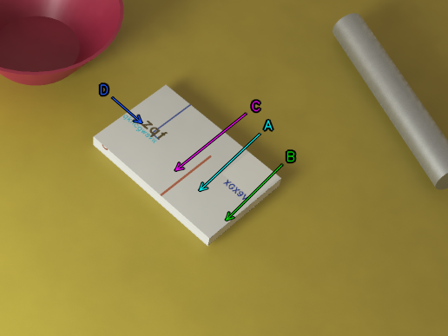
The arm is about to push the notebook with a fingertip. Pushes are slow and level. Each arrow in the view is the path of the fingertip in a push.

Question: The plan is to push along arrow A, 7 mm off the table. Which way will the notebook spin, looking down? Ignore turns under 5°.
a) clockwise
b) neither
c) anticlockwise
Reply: a
